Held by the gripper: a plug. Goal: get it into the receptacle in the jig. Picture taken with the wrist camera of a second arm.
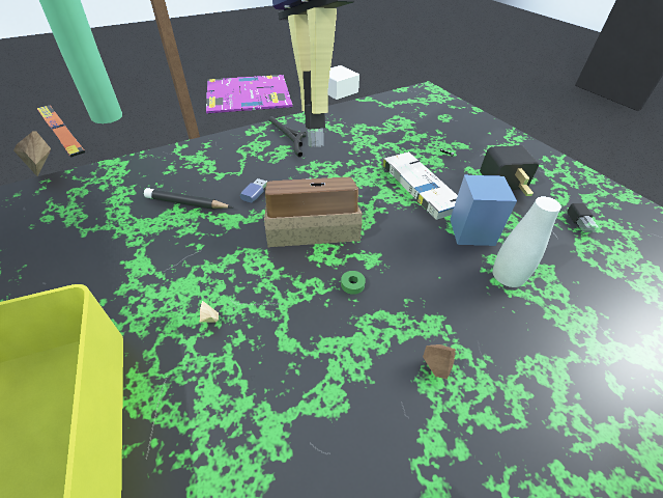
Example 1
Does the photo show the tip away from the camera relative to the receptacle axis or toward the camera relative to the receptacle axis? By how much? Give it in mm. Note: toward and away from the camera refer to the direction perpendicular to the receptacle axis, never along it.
Unclear from this view: probably between 5.0 mm toward and 9.0 mm away. I'd look again from closer, or from another side.
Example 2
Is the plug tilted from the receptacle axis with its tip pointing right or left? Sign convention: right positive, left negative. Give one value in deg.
0
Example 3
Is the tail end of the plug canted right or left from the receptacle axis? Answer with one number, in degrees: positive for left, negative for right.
0
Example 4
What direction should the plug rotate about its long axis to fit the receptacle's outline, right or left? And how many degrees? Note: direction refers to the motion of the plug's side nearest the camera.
Unclear from this view: somewhere between 33° left and 4° right. I'd look again from closer, or from another side.
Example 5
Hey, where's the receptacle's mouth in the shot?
[317, 184]
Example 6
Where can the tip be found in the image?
[316, 145]
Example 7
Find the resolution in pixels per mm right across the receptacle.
1.1
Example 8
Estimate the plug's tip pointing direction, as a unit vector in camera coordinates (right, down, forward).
[0.02, 0.90, 0.45]
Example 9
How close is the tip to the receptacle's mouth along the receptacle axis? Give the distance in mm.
34.1 mm
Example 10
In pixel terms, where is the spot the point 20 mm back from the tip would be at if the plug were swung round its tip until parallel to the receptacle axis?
[315, 121]
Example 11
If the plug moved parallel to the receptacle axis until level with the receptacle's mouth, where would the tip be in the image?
[317, 184]
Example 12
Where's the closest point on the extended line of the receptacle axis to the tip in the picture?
[316, 145]
